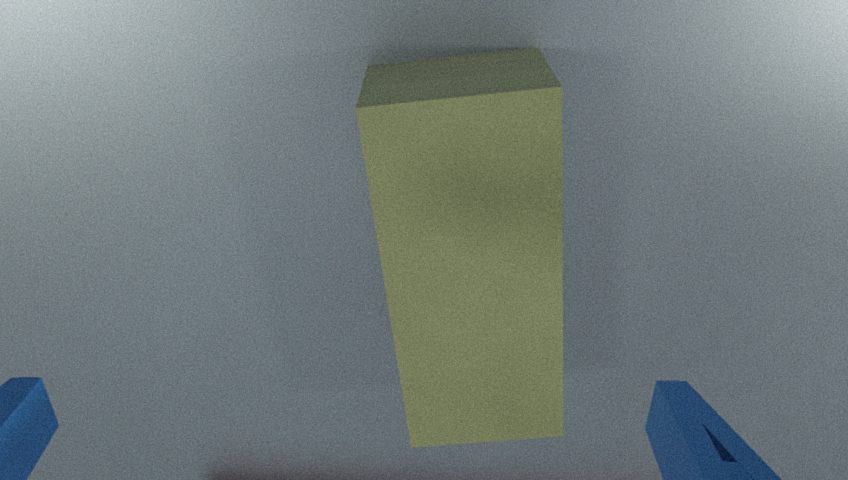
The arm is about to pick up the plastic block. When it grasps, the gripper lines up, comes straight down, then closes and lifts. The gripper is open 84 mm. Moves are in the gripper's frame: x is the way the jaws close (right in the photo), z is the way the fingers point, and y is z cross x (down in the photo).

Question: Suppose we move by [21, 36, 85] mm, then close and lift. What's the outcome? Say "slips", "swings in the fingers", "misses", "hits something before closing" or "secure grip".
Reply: secure grip

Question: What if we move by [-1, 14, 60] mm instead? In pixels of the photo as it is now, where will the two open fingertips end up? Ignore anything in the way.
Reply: [193, 262] and [559, 264]

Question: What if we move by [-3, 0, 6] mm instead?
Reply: [48, 371] and [615, 374]
